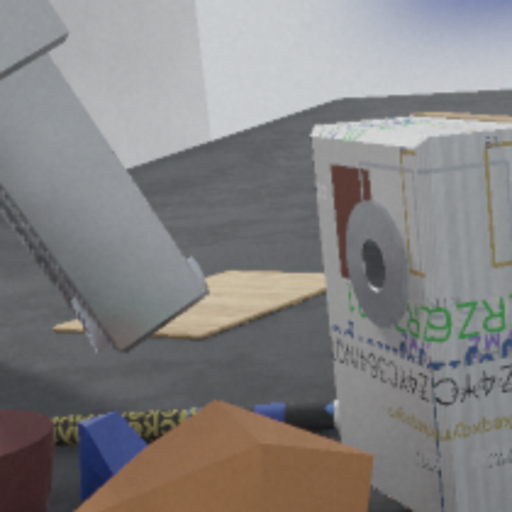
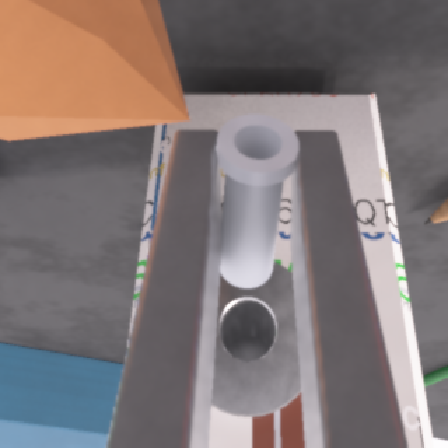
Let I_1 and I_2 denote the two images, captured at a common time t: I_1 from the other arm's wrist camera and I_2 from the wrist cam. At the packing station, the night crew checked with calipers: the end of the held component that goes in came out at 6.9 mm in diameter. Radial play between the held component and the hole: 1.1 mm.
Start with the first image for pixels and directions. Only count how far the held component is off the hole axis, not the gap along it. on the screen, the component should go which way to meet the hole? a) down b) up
a

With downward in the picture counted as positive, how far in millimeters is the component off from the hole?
-2.8 mm

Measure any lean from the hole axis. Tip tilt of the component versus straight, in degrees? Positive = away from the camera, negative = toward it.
-8°

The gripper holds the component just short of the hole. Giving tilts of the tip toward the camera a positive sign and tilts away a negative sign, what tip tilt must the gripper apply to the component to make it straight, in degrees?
-8°

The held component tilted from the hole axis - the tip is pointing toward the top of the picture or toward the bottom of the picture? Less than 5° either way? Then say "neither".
up

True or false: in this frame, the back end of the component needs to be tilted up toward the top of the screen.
True

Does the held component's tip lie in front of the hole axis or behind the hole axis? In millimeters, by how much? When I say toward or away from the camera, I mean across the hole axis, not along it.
0.5 mm in front
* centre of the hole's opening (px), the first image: [373, 265]
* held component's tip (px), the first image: [200, 276]
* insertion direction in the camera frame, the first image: [0.83, -0.18, 0.52]
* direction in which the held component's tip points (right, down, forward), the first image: [0.83, -0.42, 0.37]
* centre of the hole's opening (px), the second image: [247, 328]
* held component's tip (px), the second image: [245, 263]
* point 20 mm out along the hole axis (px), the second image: [246, 277]
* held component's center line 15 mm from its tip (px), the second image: [254, 175]
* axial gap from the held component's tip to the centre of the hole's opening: 31.6 mm
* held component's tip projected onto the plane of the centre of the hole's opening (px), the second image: [248, 348]
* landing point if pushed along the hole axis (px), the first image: [371, 249]

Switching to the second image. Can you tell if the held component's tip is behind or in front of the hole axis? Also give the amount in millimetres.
2.8 mm in front

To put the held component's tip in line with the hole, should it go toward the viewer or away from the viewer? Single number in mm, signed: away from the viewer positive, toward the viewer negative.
2.8
